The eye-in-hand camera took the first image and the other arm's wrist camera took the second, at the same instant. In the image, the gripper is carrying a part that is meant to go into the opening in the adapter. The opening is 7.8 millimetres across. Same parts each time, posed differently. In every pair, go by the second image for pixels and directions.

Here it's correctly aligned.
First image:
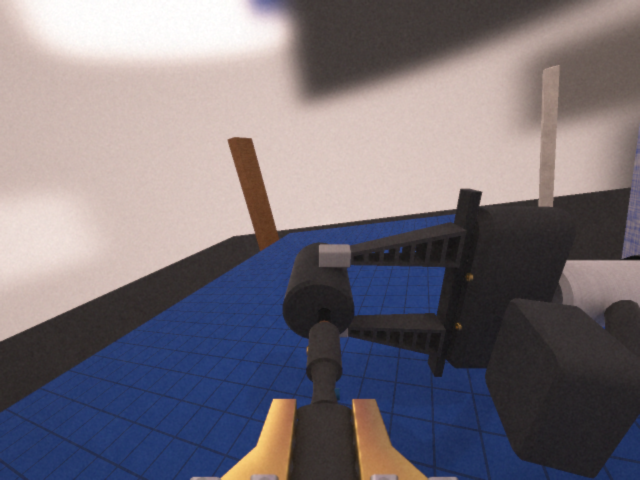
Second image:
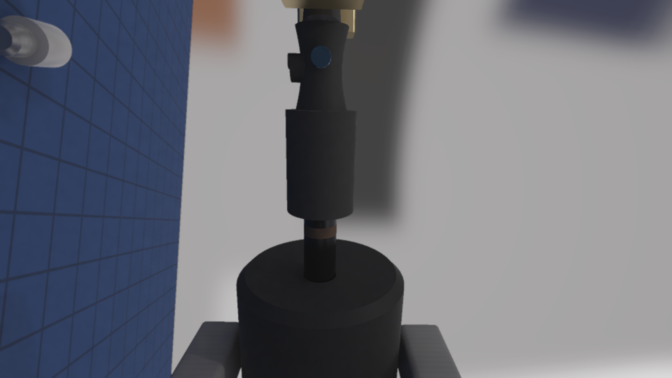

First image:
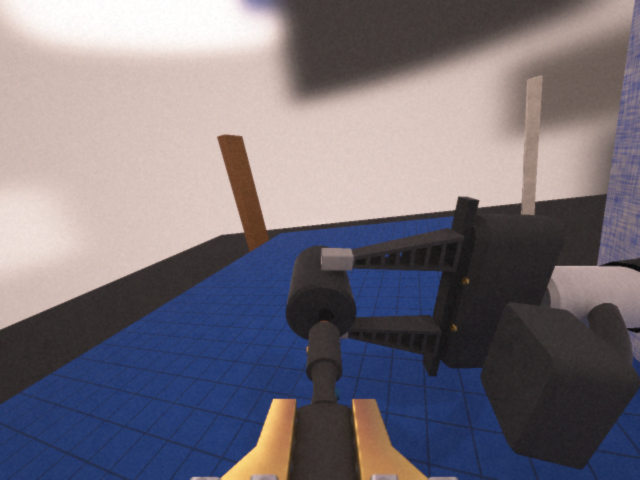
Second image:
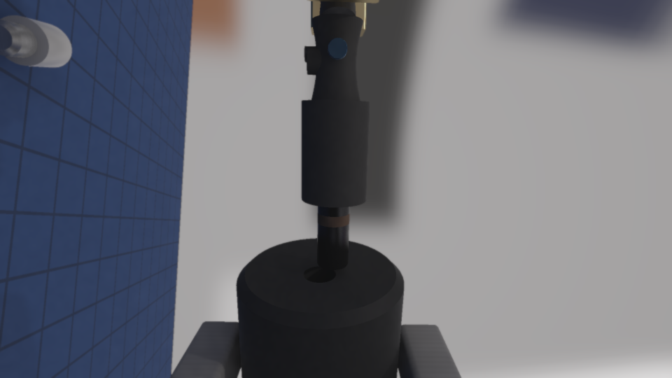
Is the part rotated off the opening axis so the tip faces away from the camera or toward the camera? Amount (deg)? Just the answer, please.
toward, 2.1°

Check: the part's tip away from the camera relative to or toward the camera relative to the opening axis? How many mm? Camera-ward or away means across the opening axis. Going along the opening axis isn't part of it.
away, 1.7 mm

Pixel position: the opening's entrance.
x=319, y=274

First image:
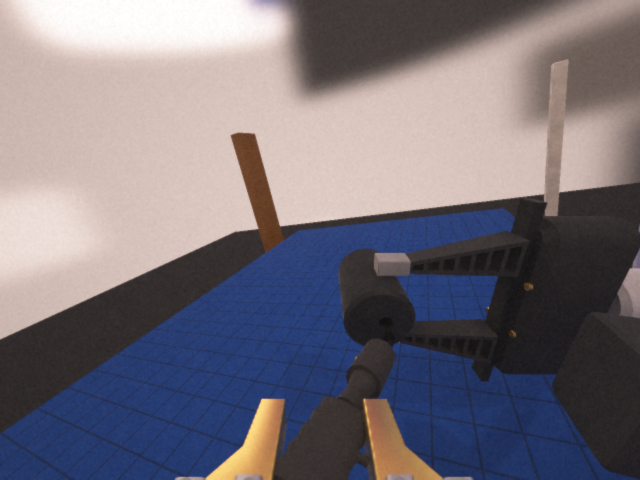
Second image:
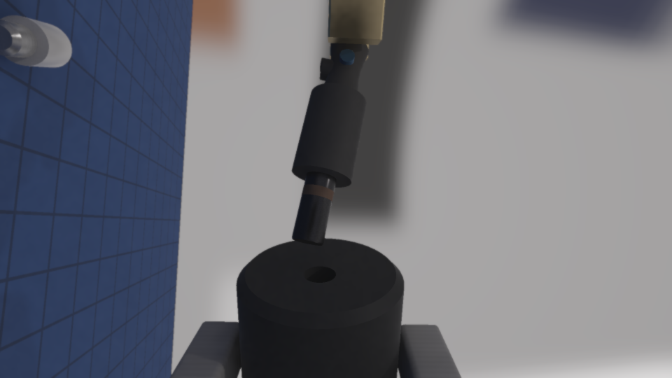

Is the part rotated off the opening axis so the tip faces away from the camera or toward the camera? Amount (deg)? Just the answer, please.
toward, 30.2°

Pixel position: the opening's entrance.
x=319, y=274

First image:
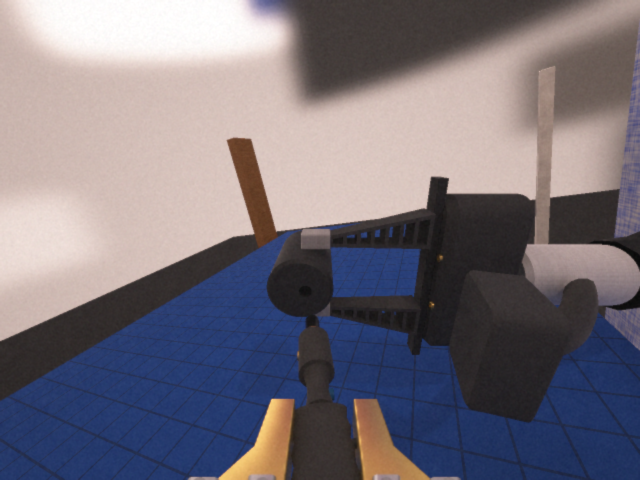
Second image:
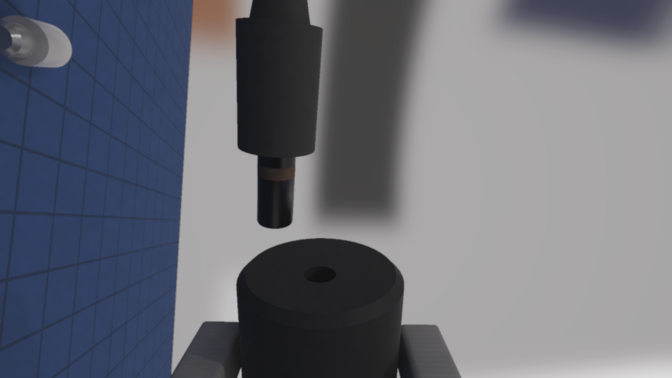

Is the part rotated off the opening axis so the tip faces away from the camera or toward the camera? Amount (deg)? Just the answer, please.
away, 6.1°

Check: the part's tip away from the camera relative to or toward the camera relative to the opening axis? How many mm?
toward, 3.5 mm

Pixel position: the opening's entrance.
x=319, y=274

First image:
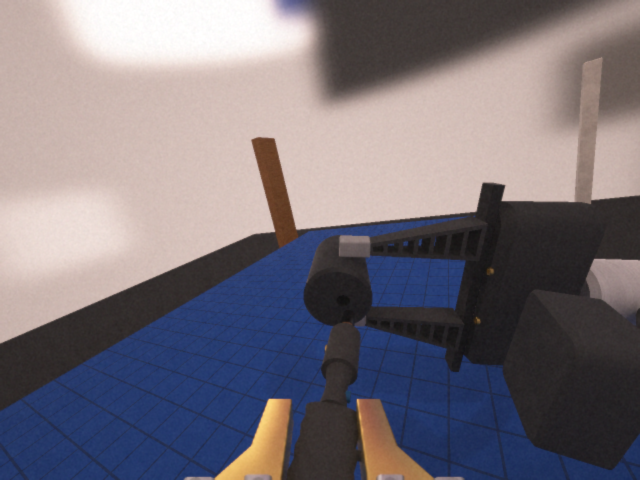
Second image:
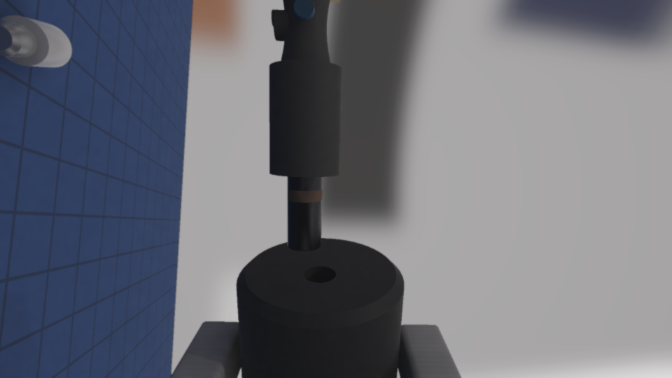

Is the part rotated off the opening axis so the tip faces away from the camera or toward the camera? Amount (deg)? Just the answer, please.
toward, 6.8°

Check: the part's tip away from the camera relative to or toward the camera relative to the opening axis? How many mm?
toward, 3.0 mm

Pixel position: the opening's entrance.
x=319, y=274

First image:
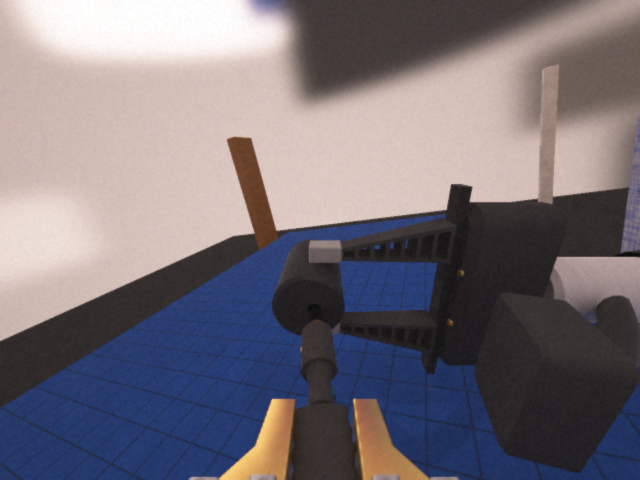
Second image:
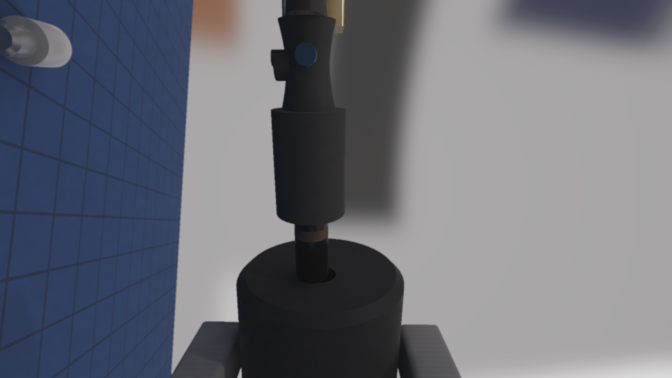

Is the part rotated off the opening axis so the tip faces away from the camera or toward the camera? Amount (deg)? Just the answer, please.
away, 3.7°

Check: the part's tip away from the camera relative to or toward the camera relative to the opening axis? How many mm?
toward, 1.0 mm

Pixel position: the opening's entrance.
x=319, y=274
